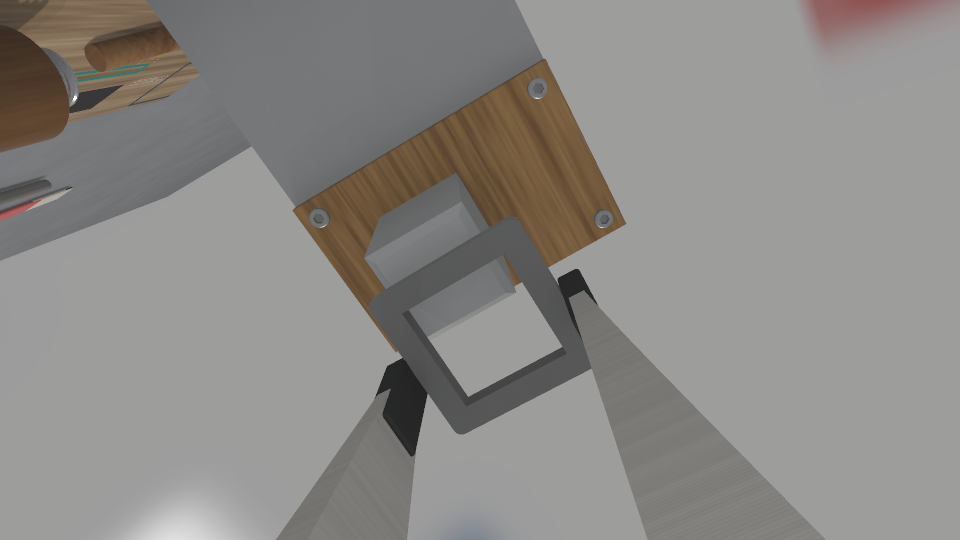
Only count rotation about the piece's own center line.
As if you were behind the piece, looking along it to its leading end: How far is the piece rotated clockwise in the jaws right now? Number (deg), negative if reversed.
-3

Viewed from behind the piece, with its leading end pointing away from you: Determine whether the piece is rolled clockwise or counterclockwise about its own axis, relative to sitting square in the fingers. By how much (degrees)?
Counterclockwise, 3°

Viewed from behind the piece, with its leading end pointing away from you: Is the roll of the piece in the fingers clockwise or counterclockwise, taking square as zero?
Counterclockwise

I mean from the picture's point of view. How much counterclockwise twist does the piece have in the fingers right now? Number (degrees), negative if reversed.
3
